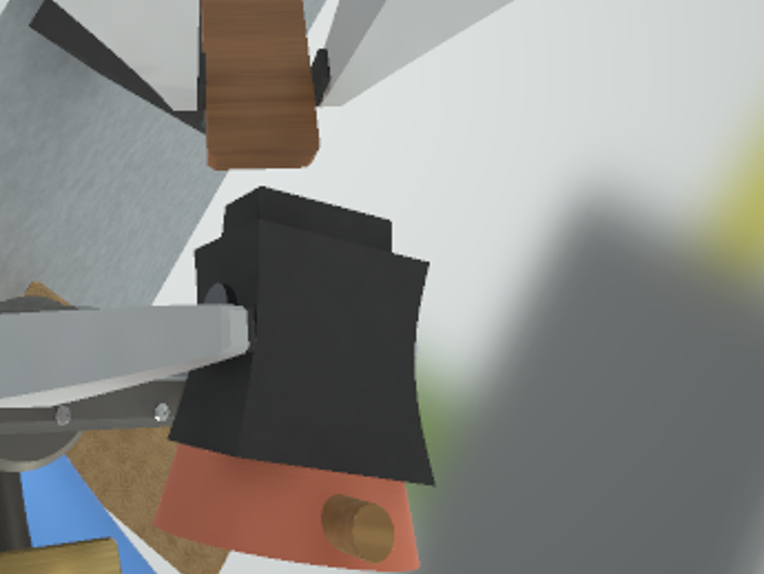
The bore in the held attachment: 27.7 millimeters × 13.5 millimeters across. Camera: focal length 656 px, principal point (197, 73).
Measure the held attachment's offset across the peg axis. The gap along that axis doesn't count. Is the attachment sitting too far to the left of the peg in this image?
No
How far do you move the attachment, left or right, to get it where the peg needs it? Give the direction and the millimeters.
9.3 mm left
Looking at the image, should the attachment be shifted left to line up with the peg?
Yes
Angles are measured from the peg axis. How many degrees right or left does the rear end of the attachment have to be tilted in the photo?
9.5° right.
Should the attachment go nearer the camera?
Yes
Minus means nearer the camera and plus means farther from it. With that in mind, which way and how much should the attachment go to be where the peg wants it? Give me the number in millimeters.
-12.6 mm
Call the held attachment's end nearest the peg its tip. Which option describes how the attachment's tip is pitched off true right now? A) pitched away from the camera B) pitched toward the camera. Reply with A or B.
A
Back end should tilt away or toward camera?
away
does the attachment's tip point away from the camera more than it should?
yes
